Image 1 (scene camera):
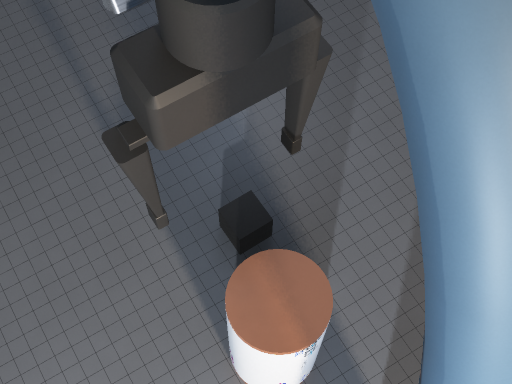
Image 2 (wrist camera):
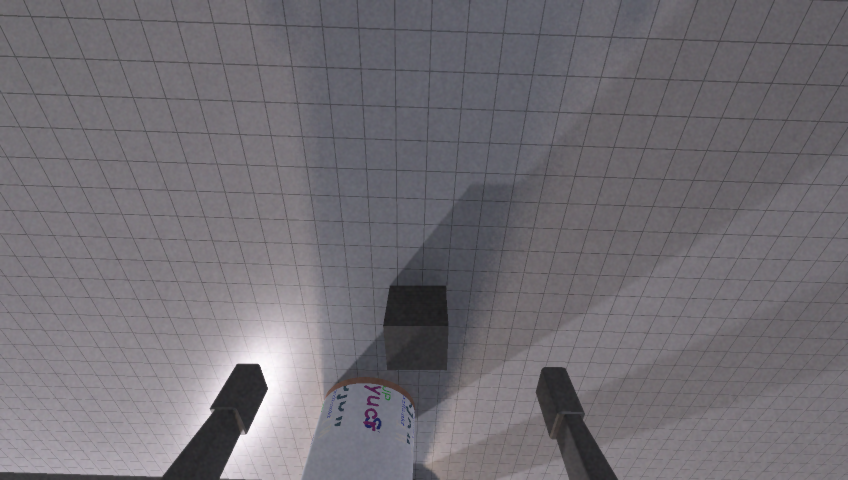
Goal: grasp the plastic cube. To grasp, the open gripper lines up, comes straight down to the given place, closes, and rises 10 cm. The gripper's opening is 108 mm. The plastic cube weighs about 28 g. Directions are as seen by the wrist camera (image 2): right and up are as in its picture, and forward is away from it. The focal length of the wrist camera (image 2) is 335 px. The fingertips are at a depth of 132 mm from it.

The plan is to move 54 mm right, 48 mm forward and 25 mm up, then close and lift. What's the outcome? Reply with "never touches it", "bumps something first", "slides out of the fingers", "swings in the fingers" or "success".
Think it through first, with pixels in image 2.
Open fingertips: (406, 294) and (608, 296)
Their height above the table: 9 mm
Way in: a finger hits the plastic cube at (386, 335).
Answer: bumps something first
